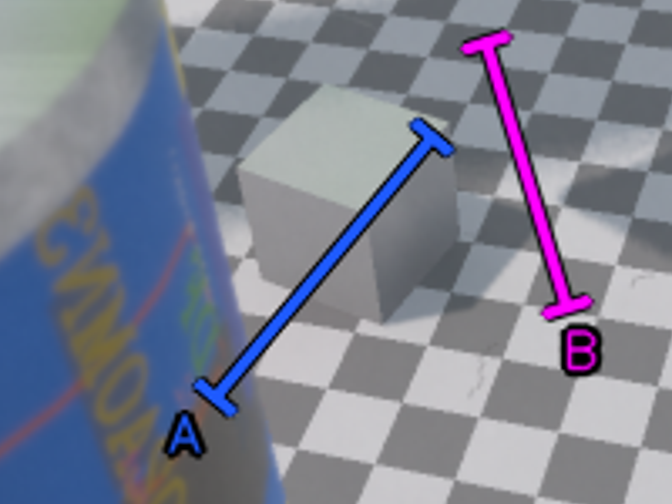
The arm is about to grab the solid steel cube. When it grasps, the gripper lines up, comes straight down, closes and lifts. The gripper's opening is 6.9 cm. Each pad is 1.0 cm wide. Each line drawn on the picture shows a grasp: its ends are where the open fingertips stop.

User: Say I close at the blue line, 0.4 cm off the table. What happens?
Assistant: It's held firmly, and lifts cleanly.
